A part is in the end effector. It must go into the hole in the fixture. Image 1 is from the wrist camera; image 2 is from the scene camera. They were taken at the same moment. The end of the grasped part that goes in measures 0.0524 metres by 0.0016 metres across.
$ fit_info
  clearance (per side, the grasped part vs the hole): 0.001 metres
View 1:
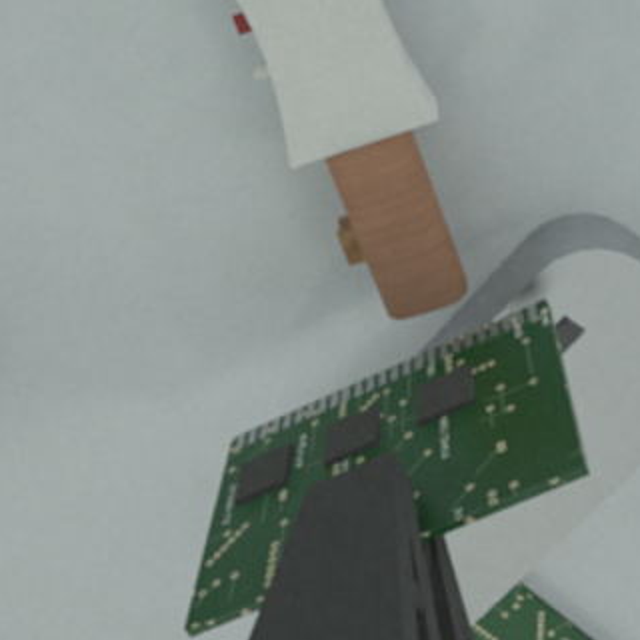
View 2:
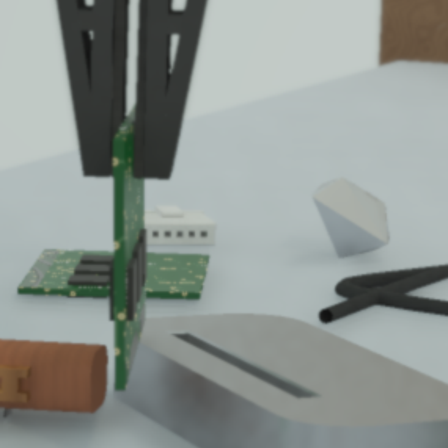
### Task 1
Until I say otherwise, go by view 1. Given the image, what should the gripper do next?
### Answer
Twist the part 24° counterclockwise, as seen from its tail end. Shift the part 9.7 mm right and 14.6 mm farther from the camera. Then guide it straight in.
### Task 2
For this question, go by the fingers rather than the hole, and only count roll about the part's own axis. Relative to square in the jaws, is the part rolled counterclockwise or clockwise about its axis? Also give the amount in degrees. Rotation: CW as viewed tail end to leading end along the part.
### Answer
0°
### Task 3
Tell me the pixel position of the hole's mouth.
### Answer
x=455, y=445
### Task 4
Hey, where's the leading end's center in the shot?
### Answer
x=386, y=373
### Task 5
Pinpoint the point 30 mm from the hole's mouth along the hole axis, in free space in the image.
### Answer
x=471, y=591
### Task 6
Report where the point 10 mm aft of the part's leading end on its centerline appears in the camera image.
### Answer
x=385, y=413
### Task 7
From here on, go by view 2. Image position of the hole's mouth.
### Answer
x=240, y=362
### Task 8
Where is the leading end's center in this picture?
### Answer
x=131, y=353
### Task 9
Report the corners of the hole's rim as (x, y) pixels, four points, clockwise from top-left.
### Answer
x=168, y=332, x=188, y=330, x=320, y=396, x=299, y=397
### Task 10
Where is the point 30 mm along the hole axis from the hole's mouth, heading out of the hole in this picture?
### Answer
x=246, y=181
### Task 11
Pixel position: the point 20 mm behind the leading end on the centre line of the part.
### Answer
x=130, y=231
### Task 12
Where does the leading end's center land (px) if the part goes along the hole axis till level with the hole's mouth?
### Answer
x=130, y=363
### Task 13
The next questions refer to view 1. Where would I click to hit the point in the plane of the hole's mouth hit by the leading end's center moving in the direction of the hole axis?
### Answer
x=386, y=367
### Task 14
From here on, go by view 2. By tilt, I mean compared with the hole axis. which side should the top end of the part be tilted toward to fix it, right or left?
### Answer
right
